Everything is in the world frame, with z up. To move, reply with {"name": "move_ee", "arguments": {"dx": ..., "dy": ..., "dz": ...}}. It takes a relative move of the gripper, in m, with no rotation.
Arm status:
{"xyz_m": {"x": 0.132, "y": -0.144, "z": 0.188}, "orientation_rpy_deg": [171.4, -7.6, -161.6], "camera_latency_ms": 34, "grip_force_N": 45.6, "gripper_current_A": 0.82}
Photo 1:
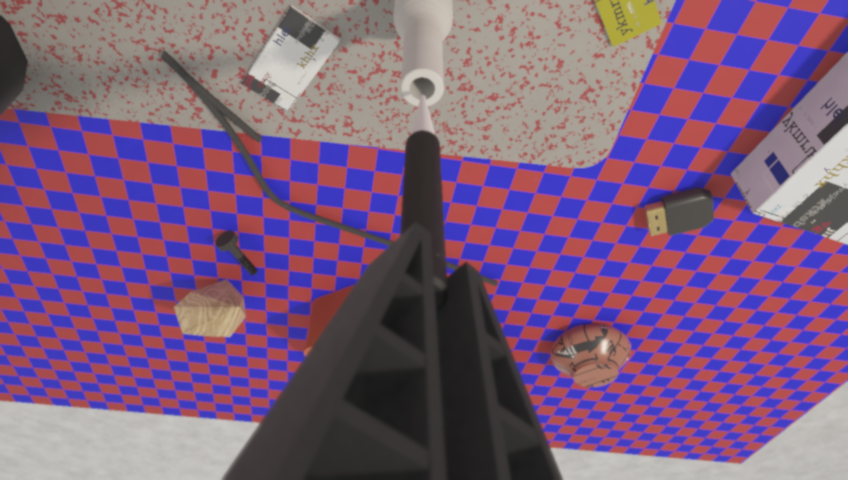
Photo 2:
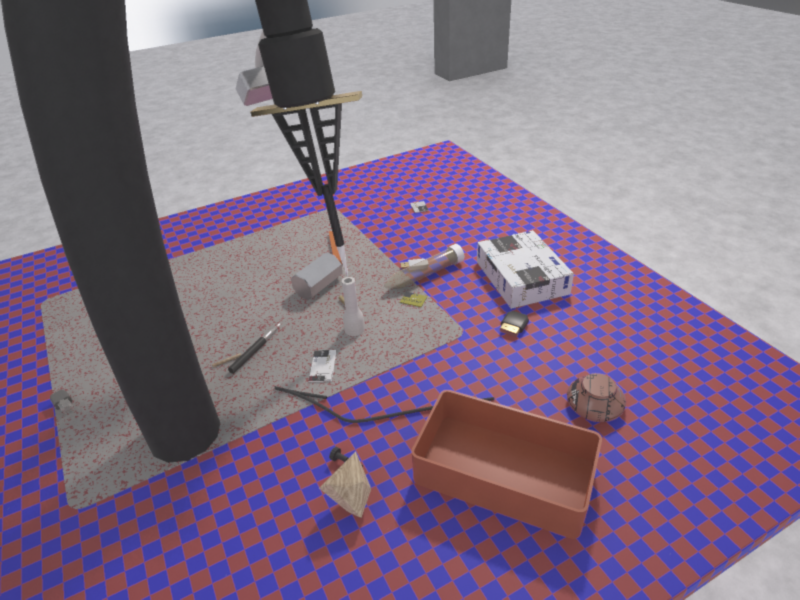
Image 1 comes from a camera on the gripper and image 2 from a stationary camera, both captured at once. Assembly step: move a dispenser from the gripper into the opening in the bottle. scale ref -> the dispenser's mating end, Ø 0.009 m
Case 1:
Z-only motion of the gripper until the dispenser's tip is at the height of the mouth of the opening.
{"name": "move_ee", "arguments": {"dx": 0.000, "dy": 0.000, "dz": -0.006}}
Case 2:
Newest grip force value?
45.6 N
